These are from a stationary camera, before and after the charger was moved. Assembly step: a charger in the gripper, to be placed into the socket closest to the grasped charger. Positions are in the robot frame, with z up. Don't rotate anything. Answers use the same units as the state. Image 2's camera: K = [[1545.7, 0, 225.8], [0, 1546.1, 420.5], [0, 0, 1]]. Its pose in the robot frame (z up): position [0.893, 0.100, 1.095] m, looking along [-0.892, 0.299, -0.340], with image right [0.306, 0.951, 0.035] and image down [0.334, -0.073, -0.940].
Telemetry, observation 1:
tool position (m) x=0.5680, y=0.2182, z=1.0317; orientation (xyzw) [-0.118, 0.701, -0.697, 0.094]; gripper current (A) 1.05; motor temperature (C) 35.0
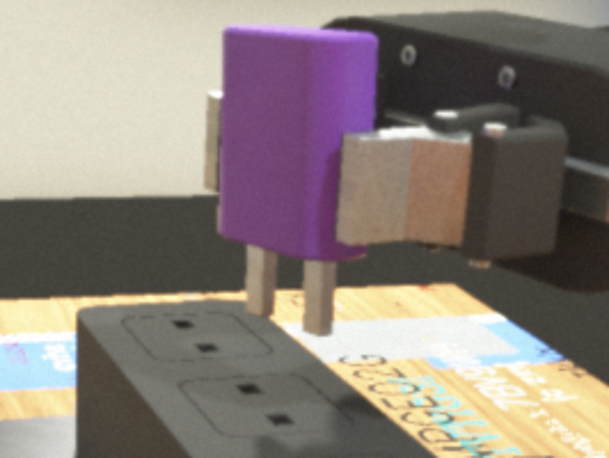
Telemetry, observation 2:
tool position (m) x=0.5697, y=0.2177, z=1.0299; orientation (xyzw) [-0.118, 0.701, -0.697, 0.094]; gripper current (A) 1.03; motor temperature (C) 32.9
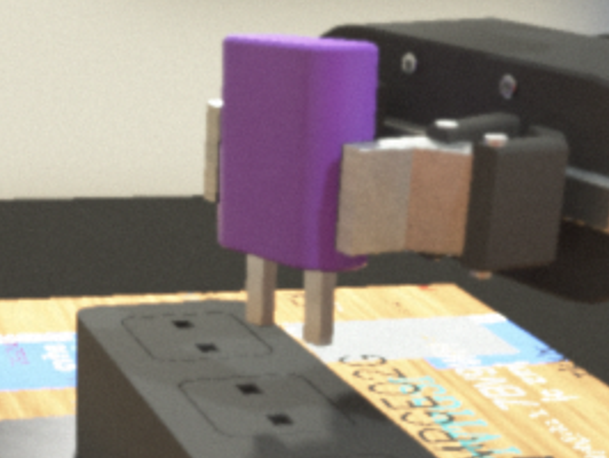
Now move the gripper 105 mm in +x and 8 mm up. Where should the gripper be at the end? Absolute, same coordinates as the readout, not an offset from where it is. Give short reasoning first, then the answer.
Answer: Now at x=0.5697, y=0.2177, z=1.0299
Move by x=0.1050, y=0.0000, z=0.0080
x: 0.5697 + 0.1050 = 0.6747
y: 0.2177 + 0.0000 = 0.2177
z: 1.0299 + 0.0080 = 1.0379
Answer: x=0.6747, y=0.2177, z=1.0379
